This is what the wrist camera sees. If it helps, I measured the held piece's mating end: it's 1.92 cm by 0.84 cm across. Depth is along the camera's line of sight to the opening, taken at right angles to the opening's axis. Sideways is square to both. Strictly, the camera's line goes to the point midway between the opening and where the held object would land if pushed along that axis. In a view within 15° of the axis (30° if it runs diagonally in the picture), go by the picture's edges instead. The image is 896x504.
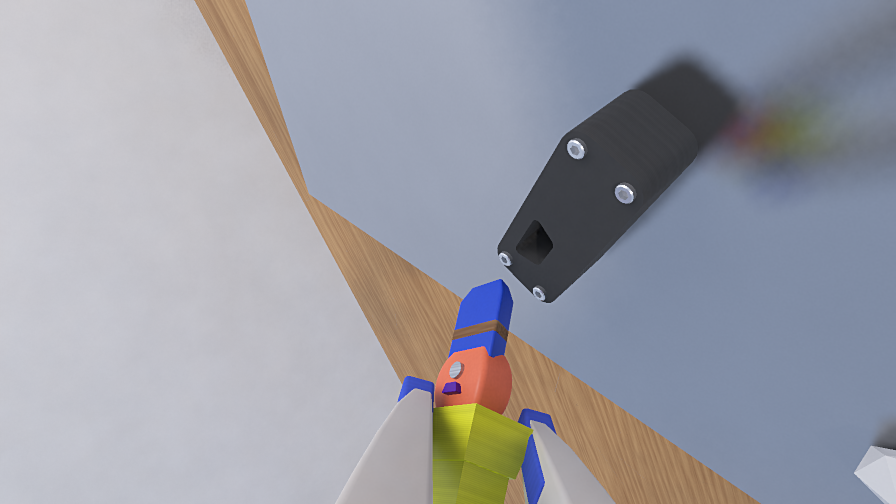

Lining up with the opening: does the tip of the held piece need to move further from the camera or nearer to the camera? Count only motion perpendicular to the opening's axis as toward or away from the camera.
further
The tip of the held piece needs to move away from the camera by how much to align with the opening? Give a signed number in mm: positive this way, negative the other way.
3.6
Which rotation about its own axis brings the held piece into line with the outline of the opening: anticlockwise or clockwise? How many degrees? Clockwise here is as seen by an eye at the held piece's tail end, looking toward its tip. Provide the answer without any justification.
anticlockwise, 28°
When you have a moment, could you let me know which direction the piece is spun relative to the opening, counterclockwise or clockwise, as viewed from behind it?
Clockwise
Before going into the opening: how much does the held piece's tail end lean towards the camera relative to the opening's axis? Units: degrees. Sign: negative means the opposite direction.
4
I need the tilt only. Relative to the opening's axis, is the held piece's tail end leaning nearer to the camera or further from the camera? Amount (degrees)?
nearer, 4°
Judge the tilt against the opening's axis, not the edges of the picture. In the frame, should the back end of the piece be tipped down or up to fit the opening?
up
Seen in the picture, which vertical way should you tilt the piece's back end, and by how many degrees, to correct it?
Up, 34°
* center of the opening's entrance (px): [535, 245]
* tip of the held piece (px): [492, 287]
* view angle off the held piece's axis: 63°
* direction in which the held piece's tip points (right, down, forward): [0.21, -0.85, 0.49]
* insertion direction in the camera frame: [0.71, -0.53, 0.46]
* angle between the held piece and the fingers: 47°
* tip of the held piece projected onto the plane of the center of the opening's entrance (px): [543, 245]
